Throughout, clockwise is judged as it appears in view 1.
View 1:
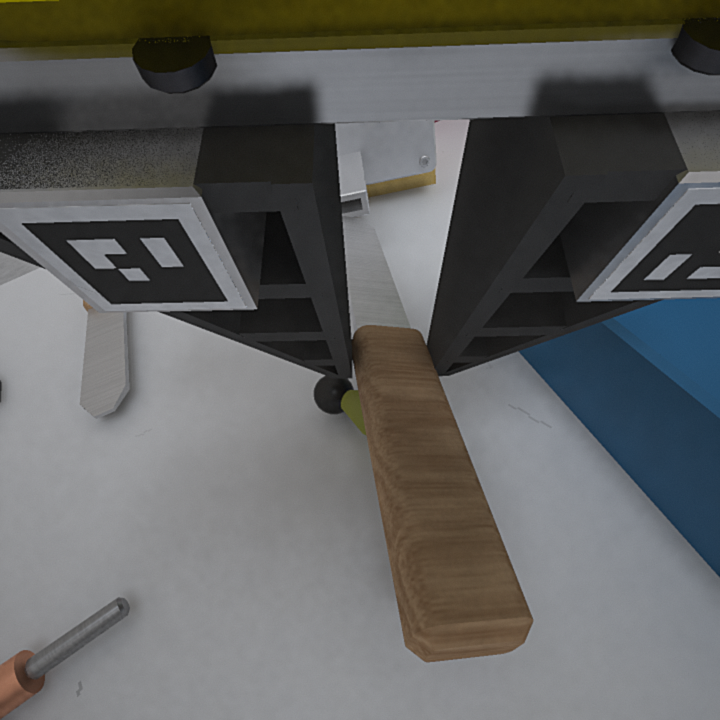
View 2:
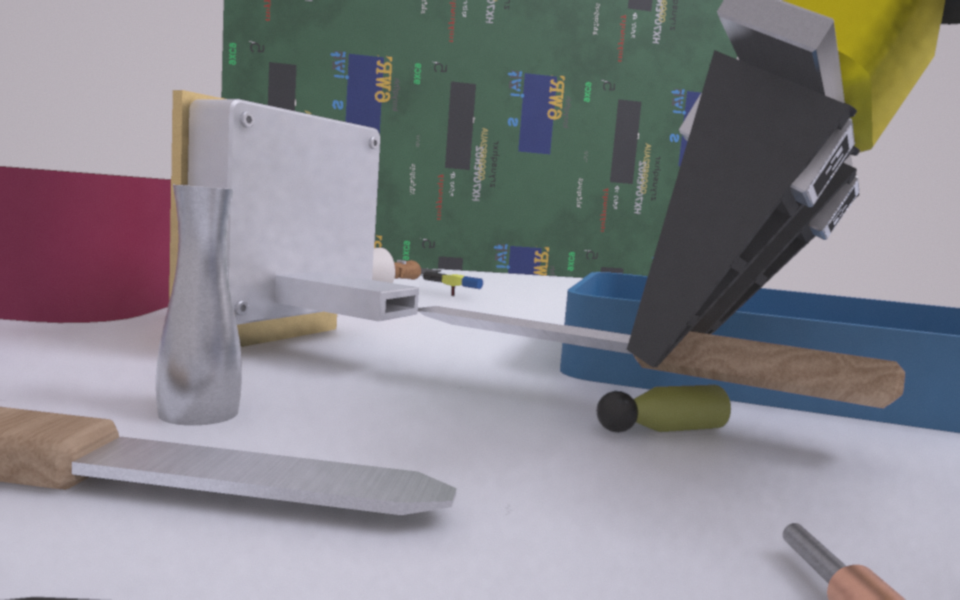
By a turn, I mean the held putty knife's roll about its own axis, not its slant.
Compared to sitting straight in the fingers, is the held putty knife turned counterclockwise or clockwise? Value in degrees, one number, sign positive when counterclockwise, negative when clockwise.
-14
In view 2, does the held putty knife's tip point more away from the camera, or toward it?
away
